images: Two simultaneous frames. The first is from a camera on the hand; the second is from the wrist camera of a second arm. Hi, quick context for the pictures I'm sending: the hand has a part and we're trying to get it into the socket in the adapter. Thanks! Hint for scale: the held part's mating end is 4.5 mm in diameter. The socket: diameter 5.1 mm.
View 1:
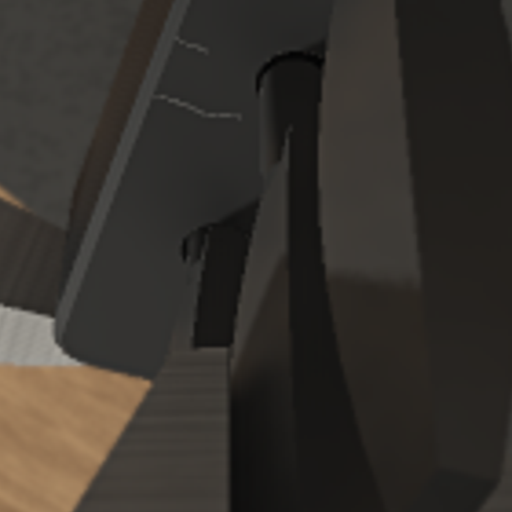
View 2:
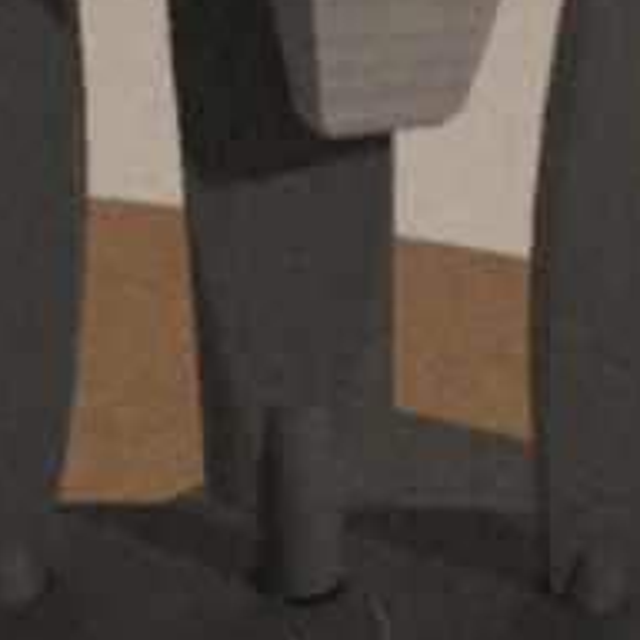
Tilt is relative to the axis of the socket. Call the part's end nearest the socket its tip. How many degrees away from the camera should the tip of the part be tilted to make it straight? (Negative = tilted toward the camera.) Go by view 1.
-3.8°

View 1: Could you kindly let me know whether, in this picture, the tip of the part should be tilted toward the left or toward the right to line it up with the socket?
The tip should be tilted toward the right.

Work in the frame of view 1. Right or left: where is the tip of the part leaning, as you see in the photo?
left
